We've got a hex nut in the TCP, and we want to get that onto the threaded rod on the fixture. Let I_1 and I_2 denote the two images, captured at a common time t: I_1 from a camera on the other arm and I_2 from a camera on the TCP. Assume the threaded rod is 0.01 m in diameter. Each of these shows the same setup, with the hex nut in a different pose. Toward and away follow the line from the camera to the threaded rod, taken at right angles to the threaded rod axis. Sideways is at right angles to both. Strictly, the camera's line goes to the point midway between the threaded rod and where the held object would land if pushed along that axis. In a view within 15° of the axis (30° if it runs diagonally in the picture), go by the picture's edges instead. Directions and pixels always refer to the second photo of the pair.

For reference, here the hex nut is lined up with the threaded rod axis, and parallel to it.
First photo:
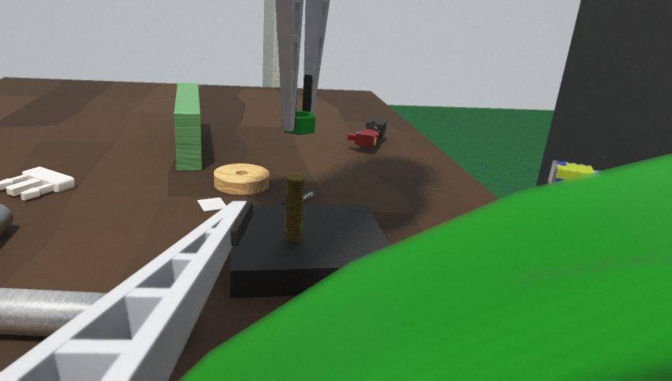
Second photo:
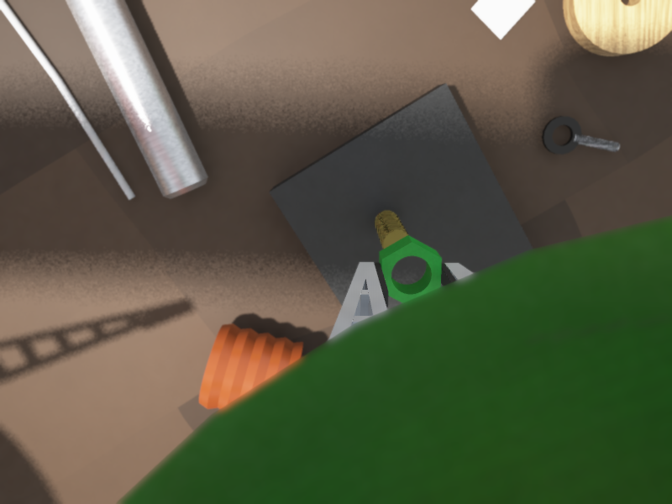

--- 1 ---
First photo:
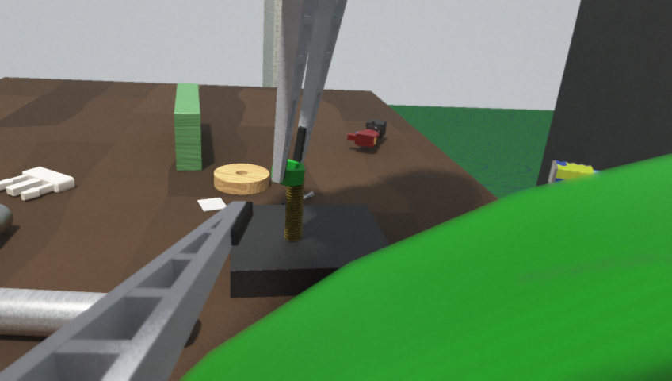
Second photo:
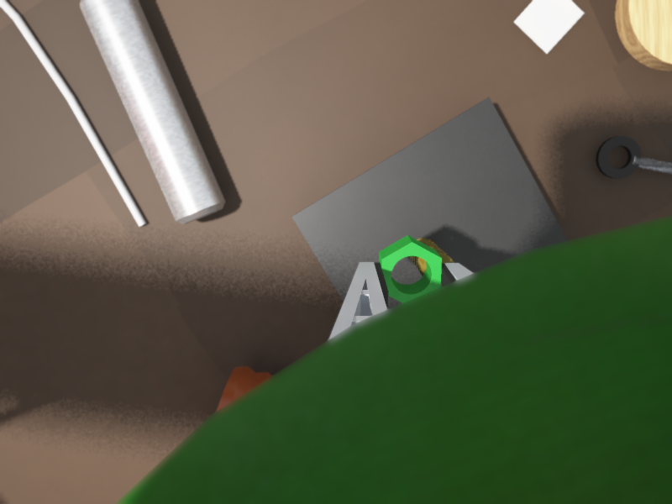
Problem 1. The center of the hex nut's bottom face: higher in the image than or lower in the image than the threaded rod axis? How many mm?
Higher, 1.2 mm
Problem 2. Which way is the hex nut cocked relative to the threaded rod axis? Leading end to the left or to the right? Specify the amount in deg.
Left, 2 degrees
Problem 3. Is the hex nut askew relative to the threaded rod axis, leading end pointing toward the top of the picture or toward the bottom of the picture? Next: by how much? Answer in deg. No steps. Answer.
Up, 6 degrees
